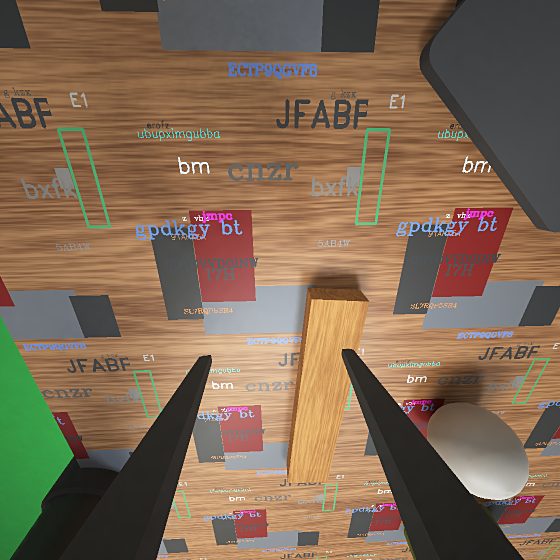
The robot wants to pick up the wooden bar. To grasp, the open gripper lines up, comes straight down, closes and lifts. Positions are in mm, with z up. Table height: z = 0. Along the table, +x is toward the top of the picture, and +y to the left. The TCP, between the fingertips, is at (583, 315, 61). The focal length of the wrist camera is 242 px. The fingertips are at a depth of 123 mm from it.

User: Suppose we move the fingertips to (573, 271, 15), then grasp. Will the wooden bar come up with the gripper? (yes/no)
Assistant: yes
